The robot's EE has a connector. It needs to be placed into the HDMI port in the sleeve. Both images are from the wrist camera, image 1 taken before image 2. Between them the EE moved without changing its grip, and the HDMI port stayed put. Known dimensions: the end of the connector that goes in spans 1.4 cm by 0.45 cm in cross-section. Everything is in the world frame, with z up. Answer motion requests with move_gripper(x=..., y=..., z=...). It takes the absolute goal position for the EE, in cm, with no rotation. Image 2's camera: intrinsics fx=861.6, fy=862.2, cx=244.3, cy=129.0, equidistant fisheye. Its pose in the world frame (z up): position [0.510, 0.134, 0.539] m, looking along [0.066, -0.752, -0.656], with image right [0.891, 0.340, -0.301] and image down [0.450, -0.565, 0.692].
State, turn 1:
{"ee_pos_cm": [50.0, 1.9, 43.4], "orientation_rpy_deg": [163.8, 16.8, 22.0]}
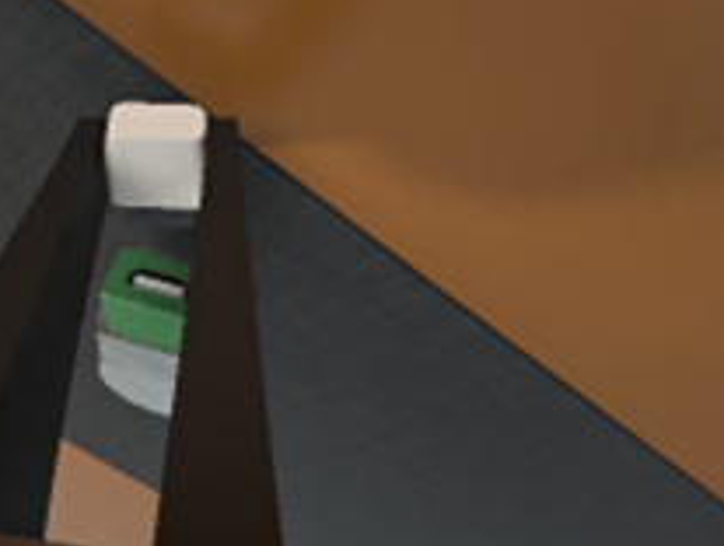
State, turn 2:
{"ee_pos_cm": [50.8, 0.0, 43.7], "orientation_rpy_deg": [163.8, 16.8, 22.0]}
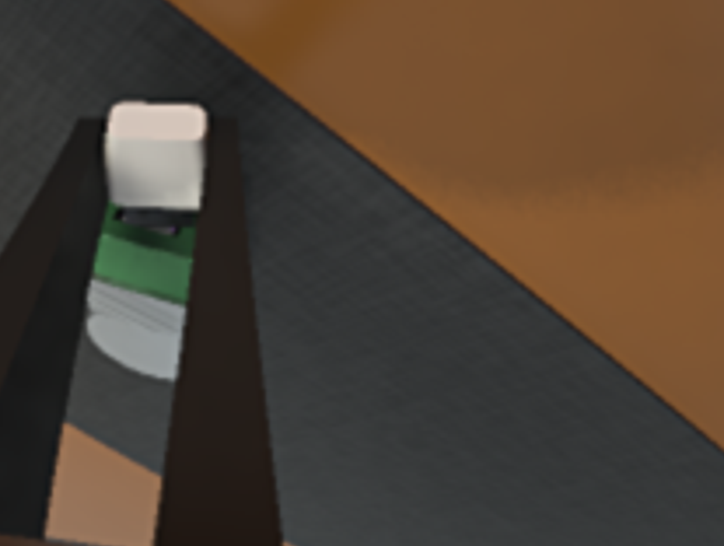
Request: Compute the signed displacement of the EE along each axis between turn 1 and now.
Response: [0.8, -1.9, 0.3]
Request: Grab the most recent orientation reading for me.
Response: [163.8, 16.8, 22.0]
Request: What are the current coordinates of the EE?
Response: [50.8, 0.0, 43.7]
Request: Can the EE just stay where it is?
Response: move_gripper(x=50.8, y=0.0, z=43.7)
